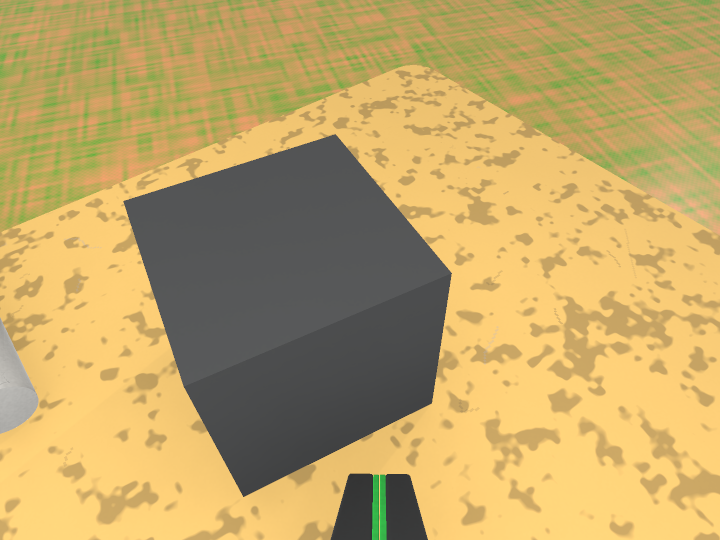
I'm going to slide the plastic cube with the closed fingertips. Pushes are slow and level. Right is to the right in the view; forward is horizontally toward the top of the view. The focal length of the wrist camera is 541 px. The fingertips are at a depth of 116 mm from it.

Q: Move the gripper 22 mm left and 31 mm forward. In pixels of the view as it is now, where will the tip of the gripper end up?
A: [291, 384]

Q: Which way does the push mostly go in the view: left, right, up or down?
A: up

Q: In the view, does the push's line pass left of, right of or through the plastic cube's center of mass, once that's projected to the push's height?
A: Left of it

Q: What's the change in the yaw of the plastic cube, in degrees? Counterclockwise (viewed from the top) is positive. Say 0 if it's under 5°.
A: -19
